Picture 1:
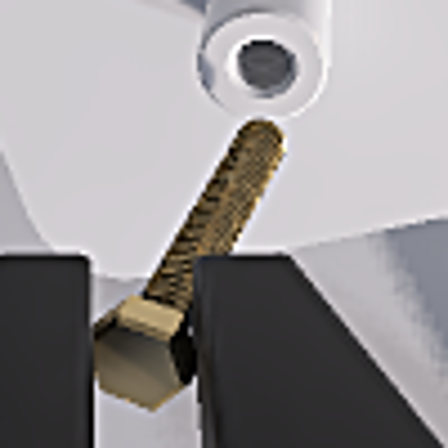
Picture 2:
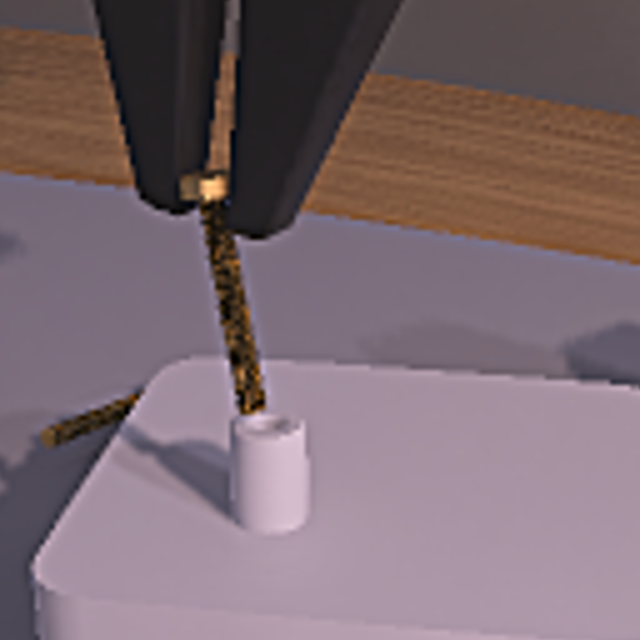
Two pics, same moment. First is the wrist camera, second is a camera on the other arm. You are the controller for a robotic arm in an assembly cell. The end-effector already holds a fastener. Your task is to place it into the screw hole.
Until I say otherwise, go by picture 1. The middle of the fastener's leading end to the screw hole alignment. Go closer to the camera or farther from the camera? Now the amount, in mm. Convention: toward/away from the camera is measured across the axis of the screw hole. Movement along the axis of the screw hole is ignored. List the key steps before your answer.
Picture 1: tip at (263, 140), screw hole at (262, 67)
Picture 2: tip at (253, 410), screw hole at (267, 422)
Let g be the gap along the axis, d the offset away from picture 1's camera, and s the offset to the right in picture 1
s ≈ 0.7 mm
In picture 1 it looks 5.5 mm out along the axis: 0.47 g + 0.88 d = 5.5
In picture 2 it looks 1.6 mm out along the axis: 0.91 g - 0.34 d - 0.23 s = 1.6
Solving: g = 3.6 mm, d = 4.3 mm
Answer: closer, 4.3 mm
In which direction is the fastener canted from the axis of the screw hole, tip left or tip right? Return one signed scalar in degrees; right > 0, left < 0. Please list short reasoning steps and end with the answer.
Tip at (263, 140)
30 mm back along its center line: (138, 358)
If it were straight, that would be at (237, 385)
The difference has a component of 101.2 px left
At about 16.18 px/mm, that's 101.2 / 16.18 = 6.3 mm
Its rear end leans asin(6.3 / 30) = 12° that way, so its tip points right
Answer: 12
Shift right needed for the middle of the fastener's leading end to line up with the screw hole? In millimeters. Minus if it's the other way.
-0.7
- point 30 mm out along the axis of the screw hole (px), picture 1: (236, 292)
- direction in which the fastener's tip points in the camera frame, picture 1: [0.34, -0.41, 0.85]
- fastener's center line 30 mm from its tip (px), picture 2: (208, 180)
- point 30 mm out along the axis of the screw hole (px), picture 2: (264, 202)
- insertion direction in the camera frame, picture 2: [0.01, 0.87, 0.49]
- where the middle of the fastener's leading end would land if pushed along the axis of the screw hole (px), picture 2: (253, 435)
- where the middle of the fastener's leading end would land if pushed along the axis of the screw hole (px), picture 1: (265, 117)
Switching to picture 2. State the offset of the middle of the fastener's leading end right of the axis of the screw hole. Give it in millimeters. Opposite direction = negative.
-1.8
